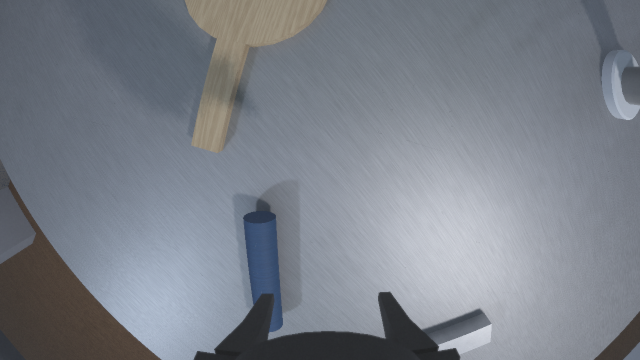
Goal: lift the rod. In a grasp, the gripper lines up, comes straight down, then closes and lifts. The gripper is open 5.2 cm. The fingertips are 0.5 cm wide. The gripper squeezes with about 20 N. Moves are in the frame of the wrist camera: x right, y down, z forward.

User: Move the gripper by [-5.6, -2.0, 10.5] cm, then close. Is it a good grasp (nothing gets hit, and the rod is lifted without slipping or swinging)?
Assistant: No
